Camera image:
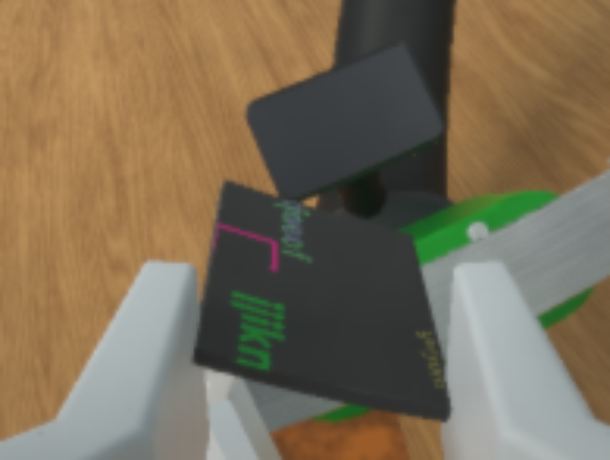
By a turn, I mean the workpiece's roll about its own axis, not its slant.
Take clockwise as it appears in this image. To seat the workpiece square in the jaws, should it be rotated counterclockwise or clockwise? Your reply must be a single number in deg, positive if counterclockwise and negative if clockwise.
20
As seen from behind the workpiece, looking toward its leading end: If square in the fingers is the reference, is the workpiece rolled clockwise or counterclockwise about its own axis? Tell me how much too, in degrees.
20° clockwise
